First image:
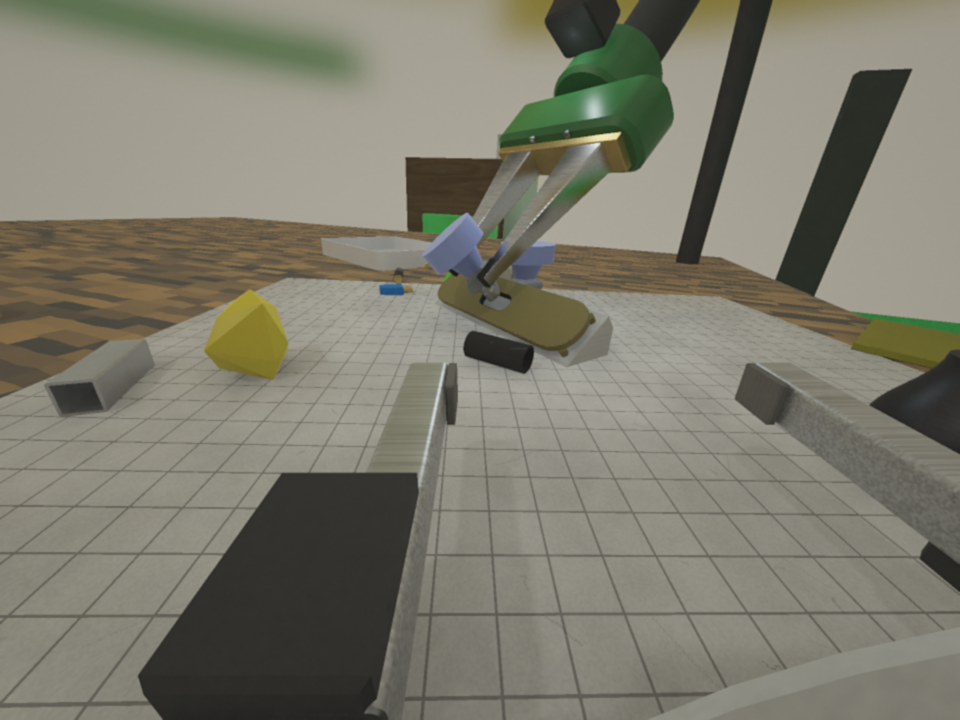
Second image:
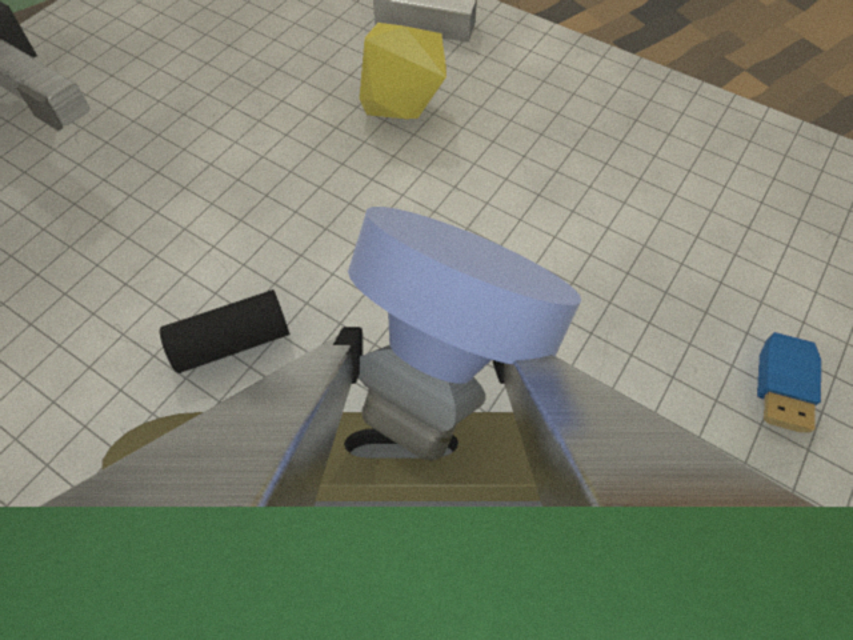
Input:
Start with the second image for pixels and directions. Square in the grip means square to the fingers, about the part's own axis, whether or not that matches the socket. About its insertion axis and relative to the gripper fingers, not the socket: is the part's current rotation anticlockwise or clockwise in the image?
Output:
clockwise
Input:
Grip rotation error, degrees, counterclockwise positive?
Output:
-29.6°
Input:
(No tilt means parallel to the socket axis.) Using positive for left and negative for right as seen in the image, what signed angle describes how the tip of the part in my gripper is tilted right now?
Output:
18.9°
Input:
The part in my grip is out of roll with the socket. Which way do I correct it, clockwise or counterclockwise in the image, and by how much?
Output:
Counterclockwise, by 29.4°.
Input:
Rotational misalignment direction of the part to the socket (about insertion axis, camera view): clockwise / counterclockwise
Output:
clockwise
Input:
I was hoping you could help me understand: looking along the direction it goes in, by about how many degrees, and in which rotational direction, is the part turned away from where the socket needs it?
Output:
29.4° clockwise
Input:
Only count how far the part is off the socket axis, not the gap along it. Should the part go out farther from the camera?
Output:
Yes
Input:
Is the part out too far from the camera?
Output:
No
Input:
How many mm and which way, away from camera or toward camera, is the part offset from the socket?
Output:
2.4 mm toward the camera.
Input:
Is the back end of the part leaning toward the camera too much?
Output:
Yes
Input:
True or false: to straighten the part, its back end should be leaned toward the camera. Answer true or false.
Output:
false
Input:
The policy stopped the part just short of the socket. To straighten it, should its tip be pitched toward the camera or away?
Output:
Its tip should be pitched toward the camera.
